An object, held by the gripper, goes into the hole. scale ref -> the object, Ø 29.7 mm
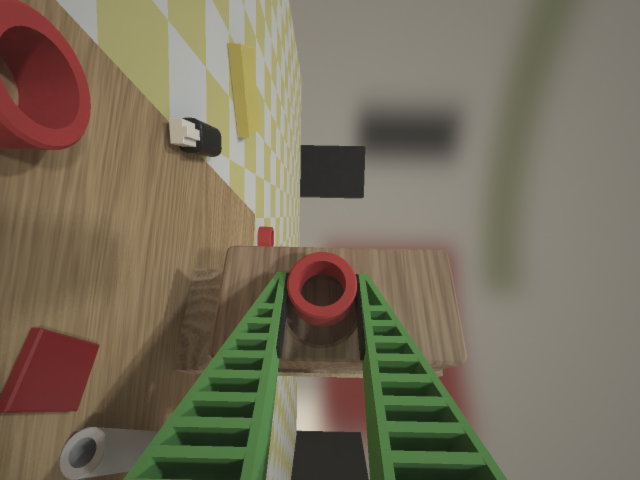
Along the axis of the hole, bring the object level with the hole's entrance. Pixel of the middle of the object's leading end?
(322, 294)

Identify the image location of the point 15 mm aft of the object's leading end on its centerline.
(322, 283)

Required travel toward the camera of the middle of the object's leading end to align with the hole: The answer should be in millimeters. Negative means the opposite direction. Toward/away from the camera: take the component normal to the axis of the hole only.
5.3

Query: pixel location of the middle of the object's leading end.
(322, 294)

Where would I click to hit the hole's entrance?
(321, 305)

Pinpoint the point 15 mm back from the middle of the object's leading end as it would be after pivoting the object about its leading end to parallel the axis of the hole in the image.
(322, 283)

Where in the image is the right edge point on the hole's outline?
(358, 306)

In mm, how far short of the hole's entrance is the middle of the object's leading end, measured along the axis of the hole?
0.3 mm

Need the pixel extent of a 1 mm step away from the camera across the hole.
2.1

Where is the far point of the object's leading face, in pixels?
(322, 264)

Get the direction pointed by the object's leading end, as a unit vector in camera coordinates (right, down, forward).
[0.01, 0.46, 0.89]
